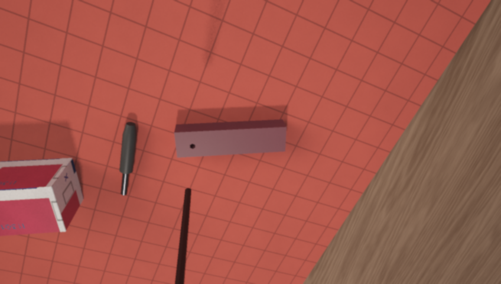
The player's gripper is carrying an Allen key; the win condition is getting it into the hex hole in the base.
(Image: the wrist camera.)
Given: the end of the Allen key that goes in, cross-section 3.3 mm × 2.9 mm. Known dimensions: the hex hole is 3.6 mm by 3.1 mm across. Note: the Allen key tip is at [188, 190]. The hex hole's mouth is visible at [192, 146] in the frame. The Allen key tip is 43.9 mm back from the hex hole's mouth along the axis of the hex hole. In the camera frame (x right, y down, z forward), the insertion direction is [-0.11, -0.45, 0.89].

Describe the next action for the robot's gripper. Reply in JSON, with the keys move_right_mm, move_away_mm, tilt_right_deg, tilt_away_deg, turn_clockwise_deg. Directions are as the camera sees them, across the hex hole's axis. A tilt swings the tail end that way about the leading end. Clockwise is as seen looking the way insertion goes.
{"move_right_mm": 0.1, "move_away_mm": -0.1, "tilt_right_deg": 0, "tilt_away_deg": 0, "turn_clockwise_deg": 0}
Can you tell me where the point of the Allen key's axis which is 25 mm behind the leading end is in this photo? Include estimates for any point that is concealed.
[184, 226]
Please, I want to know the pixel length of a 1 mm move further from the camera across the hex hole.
1.5
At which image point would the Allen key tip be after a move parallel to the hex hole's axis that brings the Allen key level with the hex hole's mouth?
[192, 146]
